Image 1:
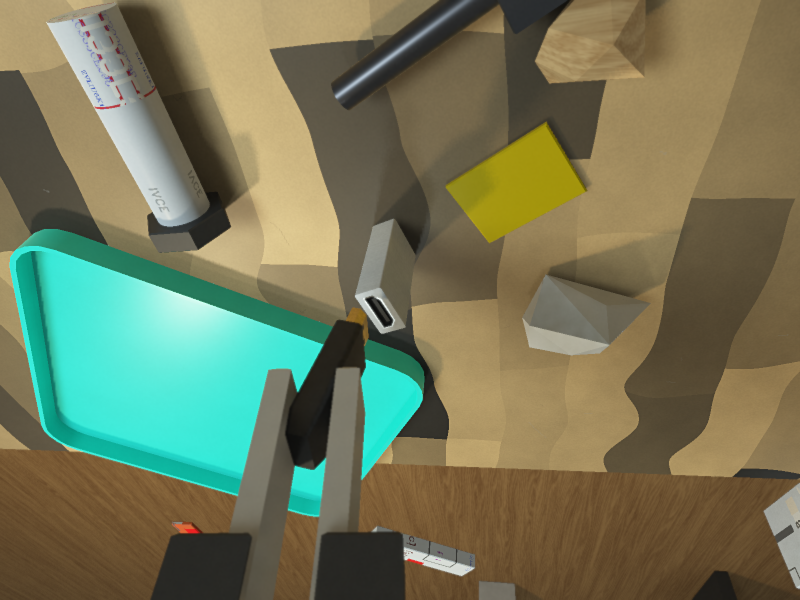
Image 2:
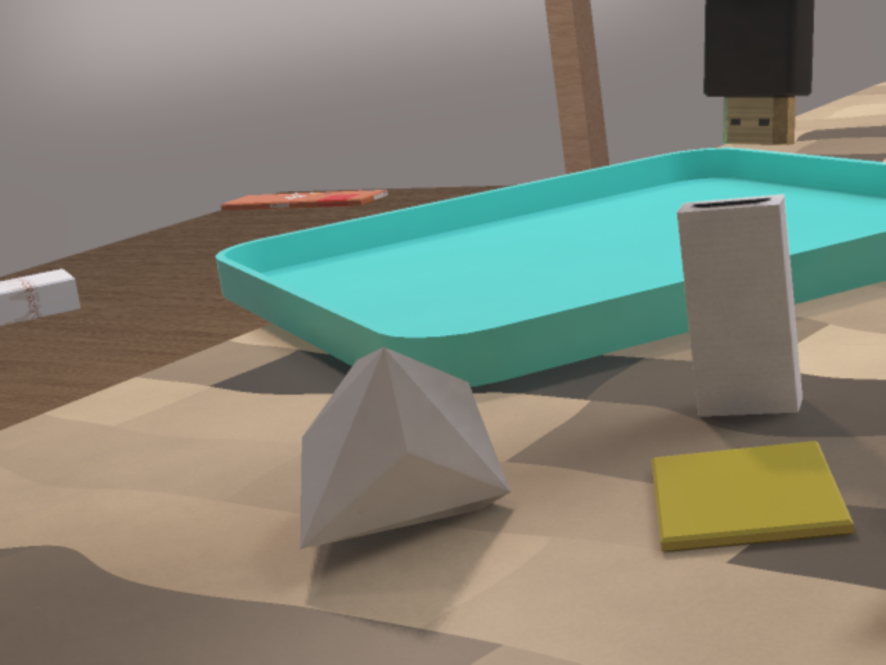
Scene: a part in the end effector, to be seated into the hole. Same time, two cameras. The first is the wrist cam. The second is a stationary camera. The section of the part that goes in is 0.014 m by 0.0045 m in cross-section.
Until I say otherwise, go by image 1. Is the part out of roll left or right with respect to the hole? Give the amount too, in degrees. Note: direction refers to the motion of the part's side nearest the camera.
right, 25°
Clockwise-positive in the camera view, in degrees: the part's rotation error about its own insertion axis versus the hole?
25°
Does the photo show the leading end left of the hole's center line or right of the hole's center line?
left
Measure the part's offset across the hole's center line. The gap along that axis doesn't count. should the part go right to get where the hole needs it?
yes
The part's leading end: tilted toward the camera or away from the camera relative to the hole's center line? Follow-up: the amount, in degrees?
0°
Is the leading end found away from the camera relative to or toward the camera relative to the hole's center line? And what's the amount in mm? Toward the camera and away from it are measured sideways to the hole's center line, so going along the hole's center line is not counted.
toward, 2.7 mm
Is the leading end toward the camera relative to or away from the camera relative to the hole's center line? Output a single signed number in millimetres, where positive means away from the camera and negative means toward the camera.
-2.7
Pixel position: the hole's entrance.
[380, 311]
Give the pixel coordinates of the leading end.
[361, 324]
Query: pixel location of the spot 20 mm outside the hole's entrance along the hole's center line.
[372, 355]
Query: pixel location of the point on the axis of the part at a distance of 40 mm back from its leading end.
[313, 424]
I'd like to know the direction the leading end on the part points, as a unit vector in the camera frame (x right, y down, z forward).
[0.26, -0.64, 0.72]
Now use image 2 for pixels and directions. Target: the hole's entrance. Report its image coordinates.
[730, 203]
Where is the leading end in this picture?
[755, 144]
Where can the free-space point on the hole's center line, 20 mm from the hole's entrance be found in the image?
[720, 98]
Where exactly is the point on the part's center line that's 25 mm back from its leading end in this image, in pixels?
[758, 9]
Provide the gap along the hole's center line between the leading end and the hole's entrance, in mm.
10.4 mm
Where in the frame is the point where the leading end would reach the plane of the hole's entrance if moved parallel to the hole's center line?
[760, 198]
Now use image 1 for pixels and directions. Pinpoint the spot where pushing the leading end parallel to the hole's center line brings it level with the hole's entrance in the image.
[366, 302]
